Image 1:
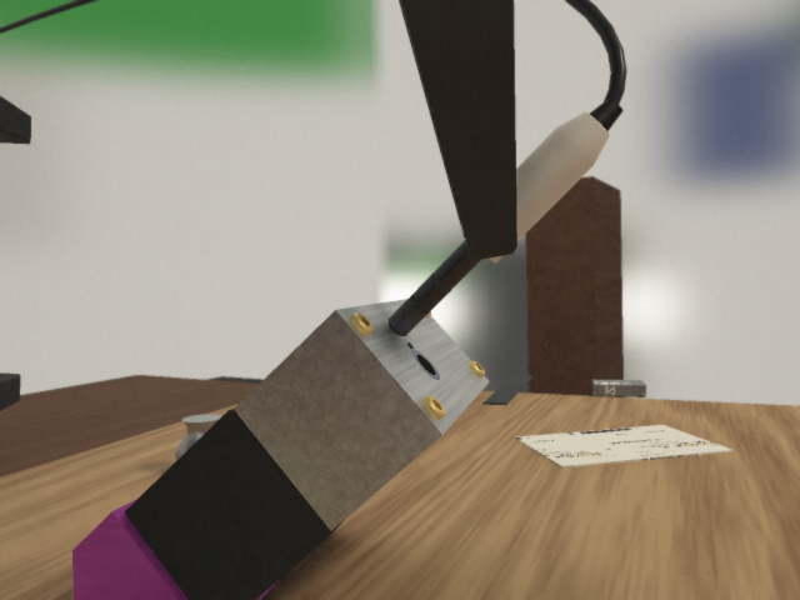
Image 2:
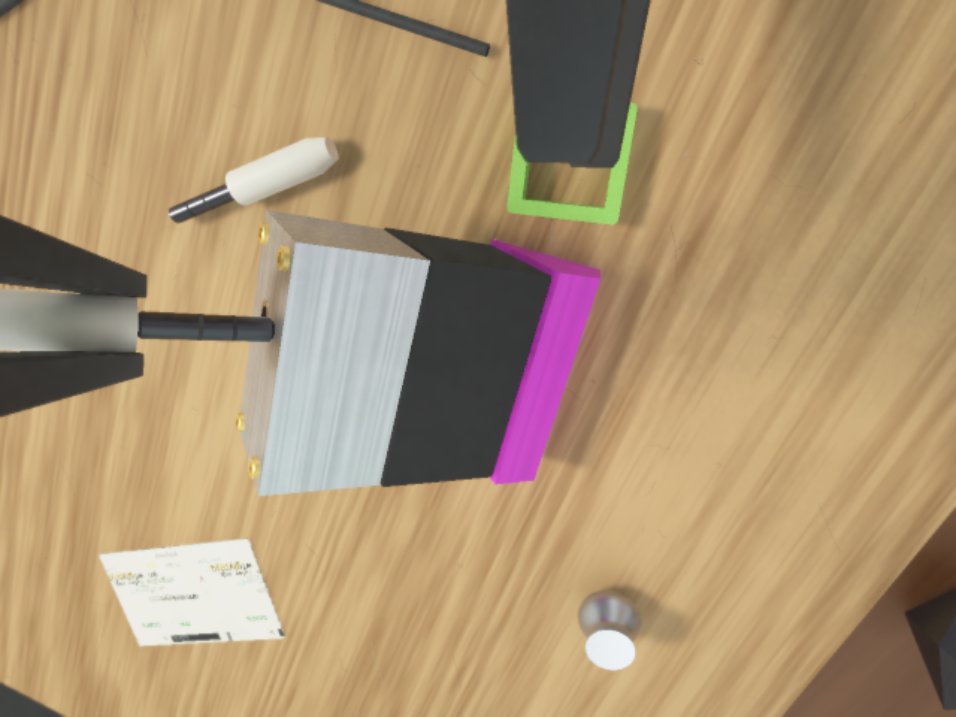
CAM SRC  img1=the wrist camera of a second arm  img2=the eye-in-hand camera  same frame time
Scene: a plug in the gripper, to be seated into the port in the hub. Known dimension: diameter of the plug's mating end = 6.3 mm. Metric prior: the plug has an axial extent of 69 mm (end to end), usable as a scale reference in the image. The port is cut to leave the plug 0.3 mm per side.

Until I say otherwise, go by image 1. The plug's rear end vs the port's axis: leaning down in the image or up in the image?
Up

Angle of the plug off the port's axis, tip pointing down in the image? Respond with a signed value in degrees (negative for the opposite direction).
2
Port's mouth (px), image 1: (426, 364)
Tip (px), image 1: (395, 329)
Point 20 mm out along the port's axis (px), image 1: (483, 312)
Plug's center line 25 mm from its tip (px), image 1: (463, 259)
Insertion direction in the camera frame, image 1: [-0.71, 0.67, 0.22]
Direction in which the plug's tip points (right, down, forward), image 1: [-0.68, 0.70, 0.21]
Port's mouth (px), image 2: (264, 318)
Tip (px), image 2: (272, 329)
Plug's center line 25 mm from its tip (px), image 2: (161, 325)
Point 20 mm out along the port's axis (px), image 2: (181, 312)
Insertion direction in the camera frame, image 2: [0.85, 0.04, 0.53]
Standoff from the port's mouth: 0.2 mm
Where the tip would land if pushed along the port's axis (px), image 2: (273, 329)
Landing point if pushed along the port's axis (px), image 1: (394, 330)

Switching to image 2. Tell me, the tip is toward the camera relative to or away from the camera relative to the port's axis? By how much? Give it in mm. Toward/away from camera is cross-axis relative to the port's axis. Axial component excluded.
11.5 mm toward

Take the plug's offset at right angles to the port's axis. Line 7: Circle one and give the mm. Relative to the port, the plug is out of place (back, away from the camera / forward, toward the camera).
Forward, toward the camera, 11.5 mm
